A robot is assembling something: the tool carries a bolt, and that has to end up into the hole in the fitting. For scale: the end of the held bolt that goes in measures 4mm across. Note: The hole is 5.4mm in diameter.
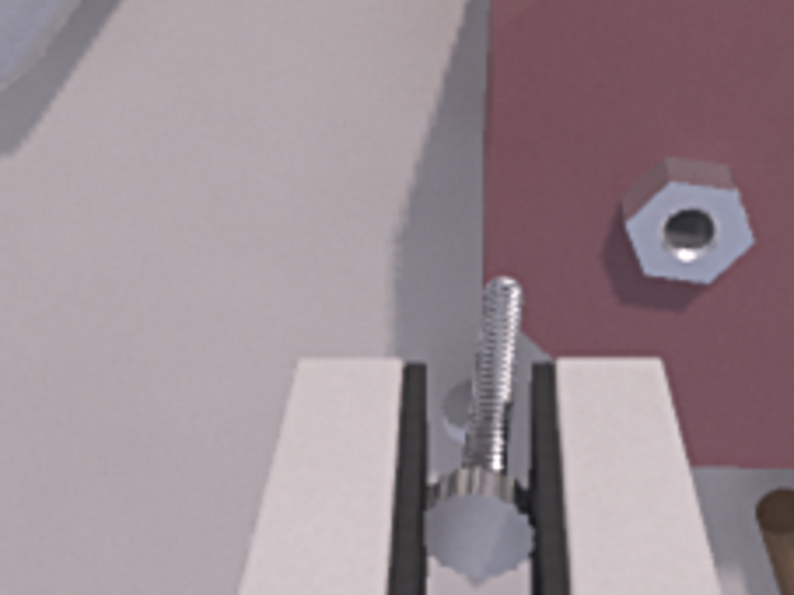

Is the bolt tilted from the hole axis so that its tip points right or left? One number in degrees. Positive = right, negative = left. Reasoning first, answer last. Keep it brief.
Tip at [504, 292]
20 mm back along its center line: [487, 443]
If it were straight, that would be at [507, 443]
The difference has a component of 20.4 px left
At about 11.36 px/mm, that's 20.4 / 11.36 = 1.8 mm
Its rear end leans asin(1.8 / 20) = 5° that way, so its tip points right
So: 5
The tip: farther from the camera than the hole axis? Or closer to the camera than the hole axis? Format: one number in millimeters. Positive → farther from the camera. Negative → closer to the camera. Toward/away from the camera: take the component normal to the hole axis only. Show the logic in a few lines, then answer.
Tip at [504, 292], hole at [689, 233]
Gap along the axis ≈ 5.4 mm
Pushed straight in, it lands at [503, 258]
Its miss has a component of 4.3 px farther from the camera
Scale that way ≈ 7.79 px/mm
Offset = 4.3 / 7.79 = 0.6 mm
So: 0.6
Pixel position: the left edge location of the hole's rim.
[664, 236]
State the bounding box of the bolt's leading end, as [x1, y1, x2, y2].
[484, 277, 523, 307]
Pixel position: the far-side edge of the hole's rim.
[691, 254]
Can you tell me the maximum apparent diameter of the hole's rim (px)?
52 px
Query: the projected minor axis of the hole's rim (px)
42 px
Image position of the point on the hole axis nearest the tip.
[697, 267]
